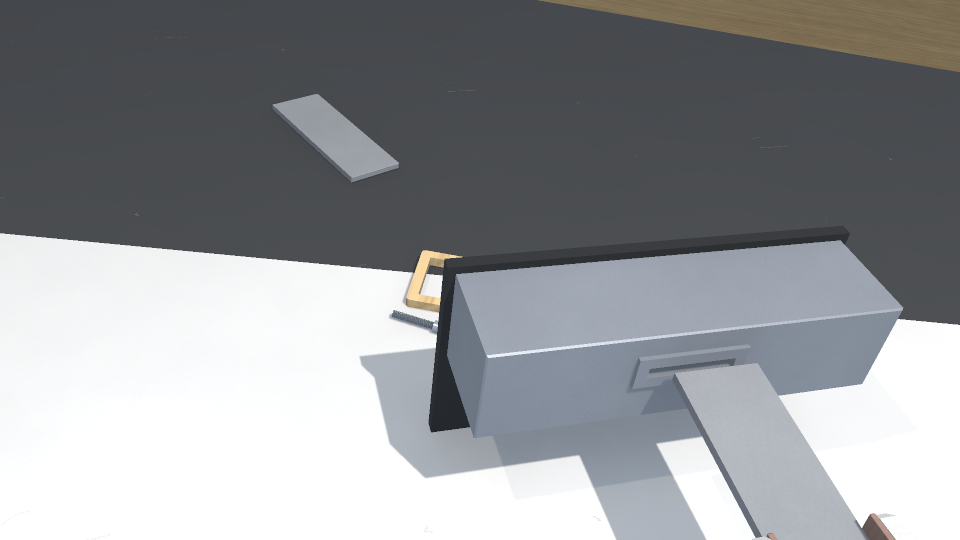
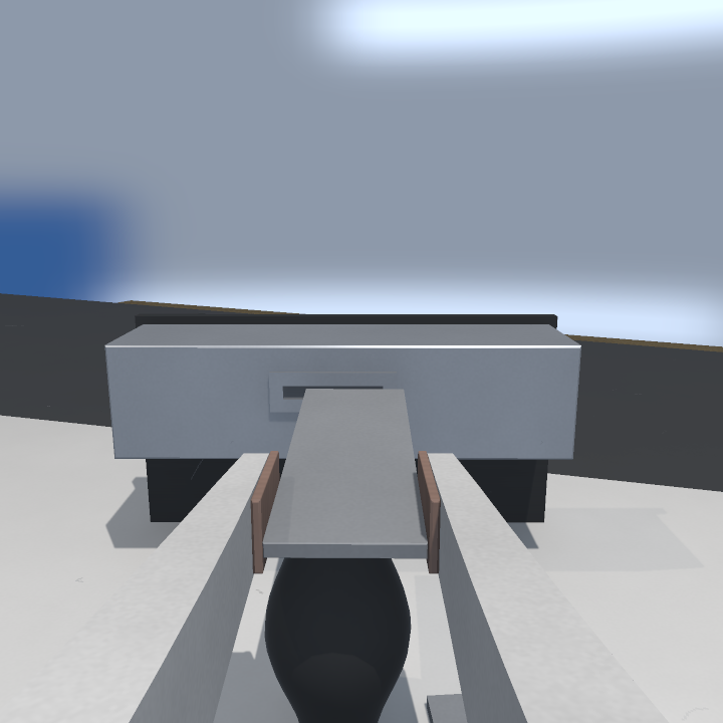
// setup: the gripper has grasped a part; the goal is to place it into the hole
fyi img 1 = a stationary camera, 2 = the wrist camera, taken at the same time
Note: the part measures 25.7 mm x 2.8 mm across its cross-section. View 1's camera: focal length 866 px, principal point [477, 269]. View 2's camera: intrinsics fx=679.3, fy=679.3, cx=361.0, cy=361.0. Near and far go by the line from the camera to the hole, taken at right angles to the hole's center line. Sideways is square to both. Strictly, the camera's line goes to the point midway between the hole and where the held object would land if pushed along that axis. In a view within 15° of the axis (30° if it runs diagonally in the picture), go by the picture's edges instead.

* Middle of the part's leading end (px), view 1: [714, 370]
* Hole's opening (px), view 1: [691, 368]
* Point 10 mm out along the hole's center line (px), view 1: [708, 394]
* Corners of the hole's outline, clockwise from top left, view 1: [649, 369], [736, 358], [732, 367], [646, 378]
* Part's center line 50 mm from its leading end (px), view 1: [806, 528]
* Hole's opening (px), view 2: [332, 392]
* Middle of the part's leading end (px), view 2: [354, 393]
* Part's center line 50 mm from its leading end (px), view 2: [349, 476]
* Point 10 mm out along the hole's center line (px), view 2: [331, 403]
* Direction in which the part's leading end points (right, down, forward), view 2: [0.01, -0.28, 0.96]
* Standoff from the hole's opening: 2.3 mm
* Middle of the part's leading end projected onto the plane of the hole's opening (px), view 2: [355, 391]
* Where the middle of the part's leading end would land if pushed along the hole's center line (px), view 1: [711, 364]
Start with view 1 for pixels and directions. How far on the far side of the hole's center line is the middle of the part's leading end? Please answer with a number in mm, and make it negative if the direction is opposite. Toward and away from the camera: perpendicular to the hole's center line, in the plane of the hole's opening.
+3.2
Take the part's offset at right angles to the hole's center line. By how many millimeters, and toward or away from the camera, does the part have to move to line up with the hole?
3.2 mm toward the camera.
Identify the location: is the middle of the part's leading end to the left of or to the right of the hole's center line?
Right
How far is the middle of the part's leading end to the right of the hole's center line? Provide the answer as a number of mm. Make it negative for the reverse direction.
+5.0
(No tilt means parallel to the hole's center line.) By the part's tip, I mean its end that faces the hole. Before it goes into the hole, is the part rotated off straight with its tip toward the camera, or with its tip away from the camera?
It's rotated with its tip toward the camera.
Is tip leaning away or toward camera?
toward
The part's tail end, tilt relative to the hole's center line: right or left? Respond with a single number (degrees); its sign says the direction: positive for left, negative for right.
+2
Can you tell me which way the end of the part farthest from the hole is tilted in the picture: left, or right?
Left
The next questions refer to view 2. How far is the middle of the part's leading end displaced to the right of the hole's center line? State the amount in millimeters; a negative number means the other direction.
+5.8
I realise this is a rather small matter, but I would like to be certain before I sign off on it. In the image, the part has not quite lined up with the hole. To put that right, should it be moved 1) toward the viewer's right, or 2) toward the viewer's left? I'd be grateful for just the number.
2
